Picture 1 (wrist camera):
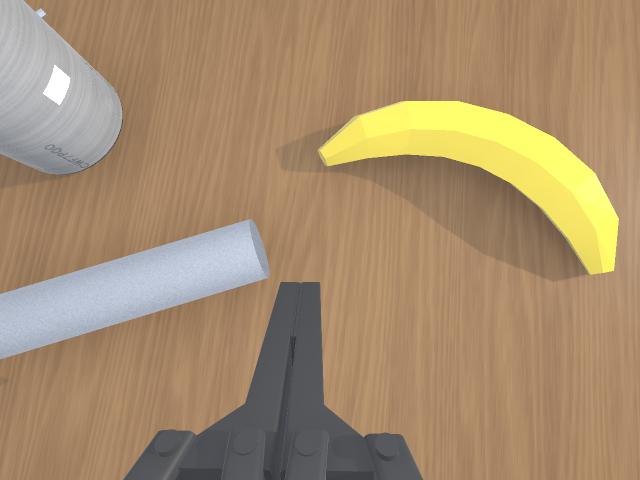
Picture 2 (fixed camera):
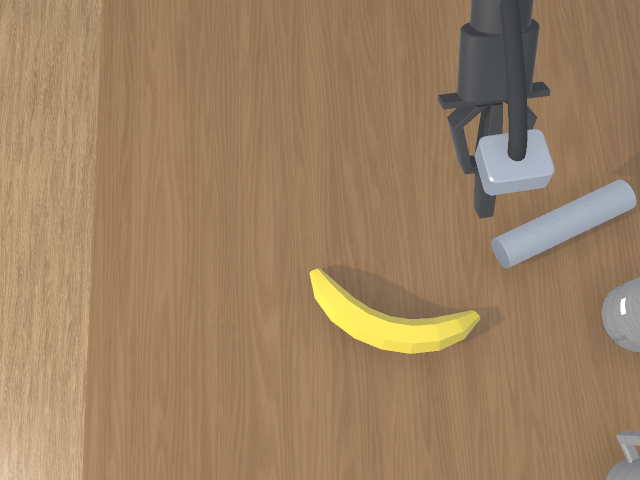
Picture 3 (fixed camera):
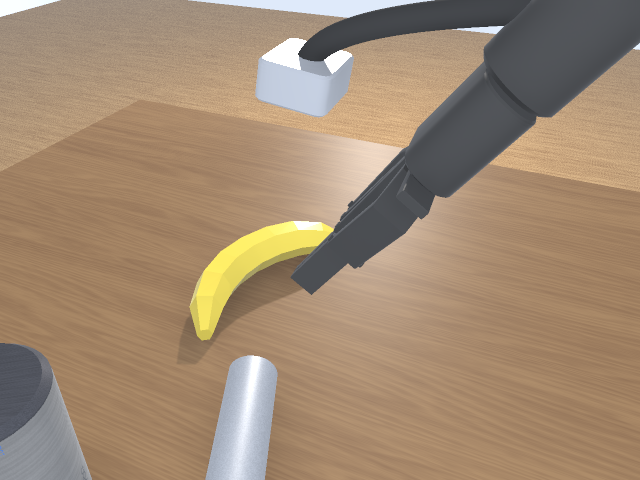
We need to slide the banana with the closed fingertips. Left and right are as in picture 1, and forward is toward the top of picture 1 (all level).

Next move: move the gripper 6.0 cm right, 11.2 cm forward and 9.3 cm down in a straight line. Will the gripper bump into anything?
Yes
